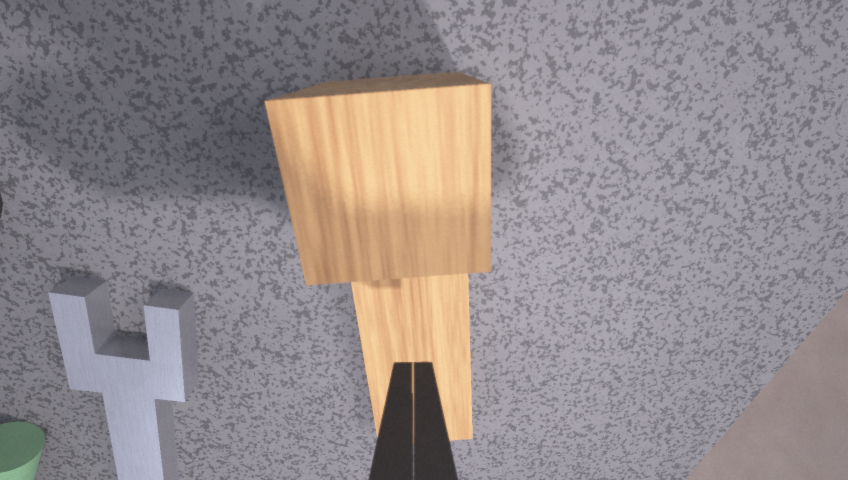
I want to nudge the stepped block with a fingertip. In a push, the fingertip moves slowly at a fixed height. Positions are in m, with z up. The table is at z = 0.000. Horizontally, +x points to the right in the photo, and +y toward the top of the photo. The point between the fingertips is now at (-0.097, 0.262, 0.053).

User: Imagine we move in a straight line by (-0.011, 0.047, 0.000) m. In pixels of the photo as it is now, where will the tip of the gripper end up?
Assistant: (370, 240)

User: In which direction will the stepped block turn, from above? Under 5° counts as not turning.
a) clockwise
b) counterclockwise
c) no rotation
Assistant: c

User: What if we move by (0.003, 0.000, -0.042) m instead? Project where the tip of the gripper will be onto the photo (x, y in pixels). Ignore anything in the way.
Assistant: (419, 301)

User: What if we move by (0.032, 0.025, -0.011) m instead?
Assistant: (511, 288)

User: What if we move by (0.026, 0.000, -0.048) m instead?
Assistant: (473, 292)
